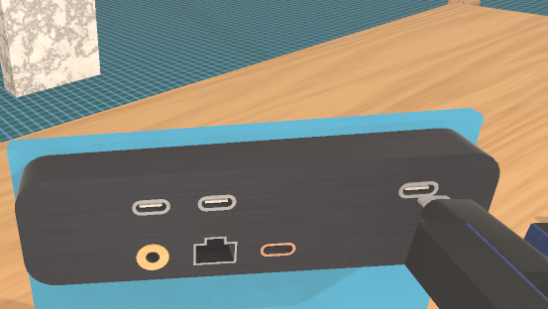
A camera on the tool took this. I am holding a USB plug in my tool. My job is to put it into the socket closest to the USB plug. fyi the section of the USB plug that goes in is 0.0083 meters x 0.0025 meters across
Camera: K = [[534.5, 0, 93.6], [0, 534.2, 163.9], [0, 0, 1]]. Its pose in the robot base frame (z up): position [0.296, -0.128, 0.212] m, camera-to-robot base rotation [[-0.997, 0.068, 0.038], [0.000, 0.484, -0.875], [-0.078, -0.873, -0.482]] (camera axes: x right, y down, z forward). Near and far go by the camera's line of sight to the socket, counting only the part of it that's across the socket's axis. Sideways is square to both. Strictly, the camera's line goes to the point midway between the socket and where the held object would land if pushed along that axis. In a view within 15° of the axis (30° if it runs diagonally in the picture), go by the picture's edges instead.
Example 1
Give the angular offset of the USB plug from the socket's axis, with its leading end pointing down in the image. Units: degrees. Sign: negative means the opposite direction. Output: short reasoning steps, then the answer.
Leading end at (432,199)
10 mm back along its center line: (454,217)
If it were straight, that would be at (454,220)
The difference has a component of 1.9 px up in the image
At about 4.27 px/mm, that's 1.9 / 4.27 = 0.4 mm
Its back end leans asin(0.4 / 10) = 2° that way, so its leading end points down in the image
So: 2

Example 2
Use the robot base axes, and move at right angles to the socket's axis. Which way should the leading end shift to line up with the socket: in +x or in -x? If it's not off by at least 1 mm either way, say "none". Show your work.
Move down in the image ≈ 0.9 mm, along [0.71, 0.00, -0.71]
Move away from the camera ≈ 0.9 mm, along [-0.71, 0.00, -0.71]
x: 0.9 × 0.71 + 0.9 × -0.71 = 0.0 mm
So: none

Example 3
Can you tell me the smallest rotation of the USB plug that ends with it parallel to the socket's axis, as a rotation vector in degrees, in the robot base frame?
[-4, 0, 1]

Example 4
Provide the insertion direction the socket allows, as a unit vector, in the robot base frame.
[0.00, -1.00, 0.00]

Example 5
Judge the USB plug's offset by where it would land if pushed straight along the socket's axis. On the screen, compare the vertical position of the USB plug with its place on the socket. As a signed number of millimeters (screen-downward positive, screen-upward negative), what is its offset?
-0.9 mm

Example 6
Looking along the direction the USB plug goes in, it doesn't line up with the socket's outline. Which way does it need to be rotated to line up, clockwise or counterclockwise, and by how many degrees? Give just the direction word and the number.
counterclockwise 4

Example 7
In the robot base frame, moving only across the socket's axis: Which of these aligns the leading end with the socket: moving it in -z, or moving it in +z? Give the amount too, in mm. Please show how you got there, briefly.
Move down in the image ≈ 0.9 mm, along [0.71, 0.00, -0.71]
Move away from the camera ≈ 0.9 mm, along [-0.71, 0.00, -0.71]
z: 0.9 × -0.71 + 0.9 × -0.71 = -1.3 mm
So: -z, 1.3 mm

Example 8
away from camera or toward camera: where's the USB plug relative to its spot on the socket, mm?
toward camera, 0.9 mm

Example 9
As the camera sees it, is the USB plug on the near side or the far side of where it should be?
the near side

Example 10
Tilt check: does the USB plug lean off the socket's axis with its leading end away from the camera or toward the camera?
away

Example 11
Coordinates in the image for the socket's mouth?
(418,189)

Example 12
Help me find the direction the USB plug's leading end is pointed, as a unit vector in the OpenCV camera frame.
[0.02, -0.42, 0.91]

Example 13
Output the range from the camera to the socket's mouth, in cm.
17.9 cm

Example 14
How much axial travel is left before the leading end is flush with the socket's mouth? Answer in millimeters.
6.8 mm

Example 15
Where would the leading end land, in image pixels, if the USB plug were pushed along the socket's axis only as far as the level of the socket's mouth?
(419,186)
